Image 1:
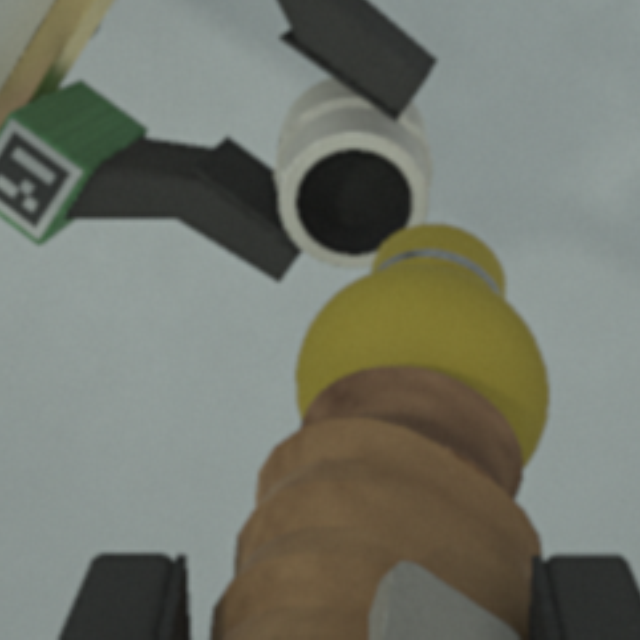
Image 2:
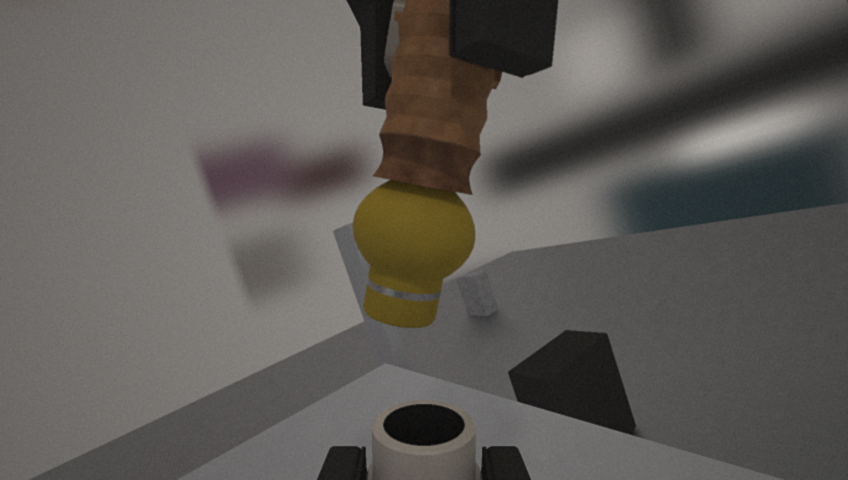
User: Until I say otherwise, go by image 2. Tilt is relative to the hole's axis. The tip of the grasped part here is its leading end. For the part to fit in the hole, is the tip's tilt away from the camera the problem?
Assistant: Yes

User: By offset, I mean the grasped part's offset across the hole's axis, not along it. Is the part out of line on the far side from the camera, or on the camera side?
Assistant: On the far side from the camera, 9.7 mm.

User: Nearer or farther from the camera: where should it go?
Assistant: nearer

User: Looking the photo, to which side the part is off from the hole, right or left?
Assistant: Left

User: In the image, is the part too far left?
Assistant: Yes

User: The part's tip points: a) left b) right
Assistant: a

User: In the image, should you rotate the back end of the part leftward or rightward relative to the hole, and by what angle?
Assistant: Leftward, 10°

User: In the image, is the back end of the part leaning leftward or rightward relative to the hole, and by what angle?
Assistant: Rightward, 10°
